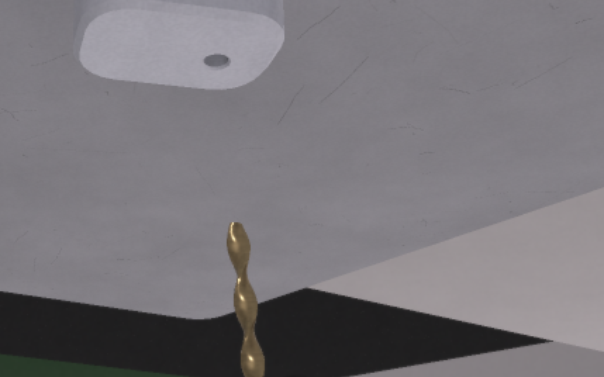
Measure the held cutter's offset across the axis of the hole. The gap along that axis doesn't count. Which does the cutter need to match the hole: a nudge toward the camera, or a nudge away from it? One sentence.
It needs a nudge away from the camera.
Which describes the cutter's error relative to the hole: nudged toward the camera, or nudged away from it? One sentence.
It's nudged toward the camera.
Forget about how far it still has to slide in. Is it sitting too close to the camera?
Yes
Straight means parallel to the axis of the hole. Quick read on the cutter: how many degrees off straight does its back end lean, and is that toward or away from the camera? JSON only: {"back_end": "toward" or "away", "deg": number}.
{"back_end": "away", "deg": 6}
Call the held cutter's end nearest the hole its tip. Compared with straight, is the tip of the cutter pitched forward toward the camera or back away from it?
The tip is pitched forward toward the camera.
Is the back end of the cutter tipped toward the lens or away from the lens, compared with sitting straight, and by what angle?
Away from the lens, 6°
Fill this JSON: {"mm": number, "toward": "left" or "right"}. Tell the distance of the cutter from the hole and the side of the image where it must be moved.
{"mm": 2.9, "toward": "left"}
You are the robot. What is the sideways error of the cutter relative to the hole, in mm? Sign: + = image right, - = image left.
+2.9 mm
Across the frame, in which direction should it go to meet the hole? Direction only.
left
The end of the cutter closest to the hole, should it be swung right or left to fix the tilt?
It should be swung right.
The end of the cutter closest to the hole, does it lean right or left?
It leans left.
